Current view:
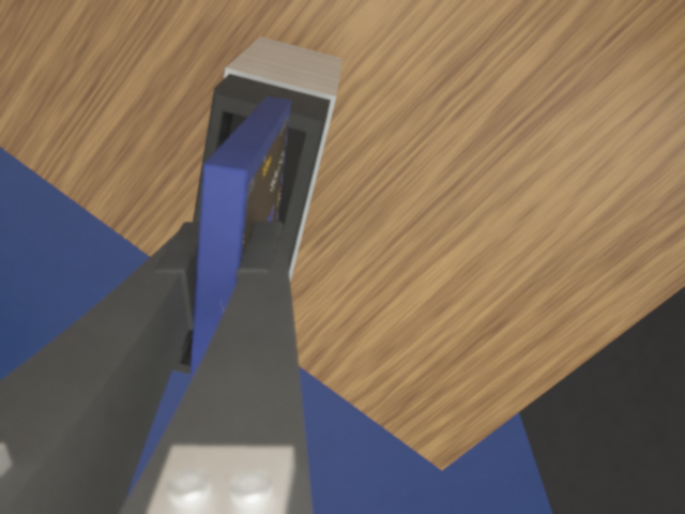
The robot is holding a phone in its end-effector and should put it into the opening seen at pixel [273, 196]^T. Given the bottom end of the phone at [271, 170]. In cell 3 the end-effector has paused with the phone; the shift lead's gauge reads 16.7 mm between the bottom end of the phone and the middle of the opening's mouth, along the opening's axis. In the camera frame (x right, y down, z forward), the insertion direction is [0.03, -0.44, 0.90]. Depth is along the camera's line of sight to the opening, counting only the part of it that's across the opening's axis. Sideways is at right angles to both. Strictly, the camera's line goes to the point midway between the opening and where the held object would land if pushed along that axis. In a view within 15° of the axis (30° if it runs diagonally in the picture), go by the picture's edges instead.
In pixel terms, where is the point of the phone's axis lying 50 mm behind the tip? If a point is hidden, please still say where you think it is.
[256, 202]
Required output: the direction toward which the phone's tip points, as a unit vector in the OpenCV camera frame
[0.01, -0.36, 0.93]
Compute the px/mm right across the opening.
2.1
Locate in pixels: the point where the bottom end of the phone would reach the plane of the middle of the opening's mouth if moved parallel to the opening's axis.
[276, 159]
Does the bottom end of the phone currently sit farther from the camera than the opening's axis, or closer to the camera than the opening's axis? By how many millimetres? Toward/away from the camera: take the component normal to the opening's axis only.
Closer, 18.1 mm
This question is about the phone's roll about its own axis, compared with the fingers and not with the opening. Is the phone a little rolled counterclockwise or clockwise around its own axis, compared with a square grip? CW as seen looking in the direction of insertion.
Clockwise
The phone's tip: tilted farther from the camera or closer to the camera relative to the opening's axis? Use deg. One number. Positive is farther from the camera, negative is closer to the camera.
4.9
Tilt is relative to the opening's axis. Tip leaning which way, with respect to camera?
Away from the camera.
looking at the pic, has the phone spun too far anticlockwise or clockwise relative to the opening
anticlockwise
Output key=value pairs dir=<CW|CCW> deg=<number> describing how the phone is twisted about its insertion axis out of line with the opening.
dir=CCW deg=6.2
